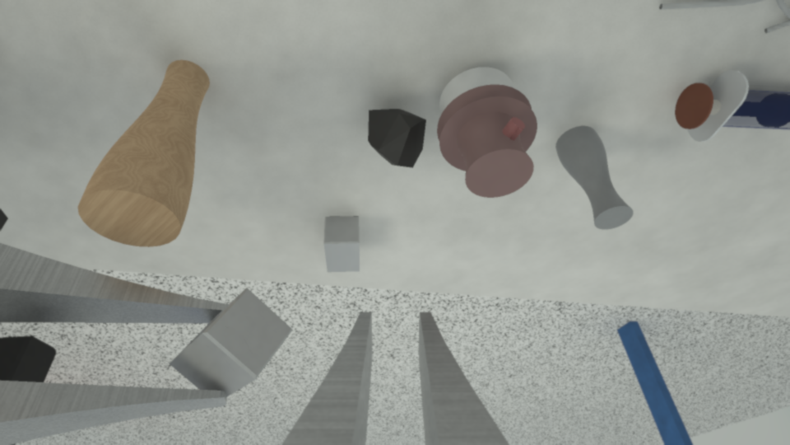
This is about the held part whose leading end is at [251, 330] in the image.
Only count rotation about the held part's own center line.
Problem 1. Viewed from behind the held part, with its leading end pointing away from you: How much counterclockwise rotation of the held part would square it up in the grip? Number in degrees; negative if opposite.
-30
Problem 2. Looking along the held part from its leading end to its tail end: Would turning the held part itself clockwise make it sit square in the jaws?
No
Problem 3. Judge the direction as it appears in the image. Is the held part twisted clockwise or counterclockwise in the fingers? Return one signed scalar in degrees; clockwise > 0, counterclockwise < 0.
30
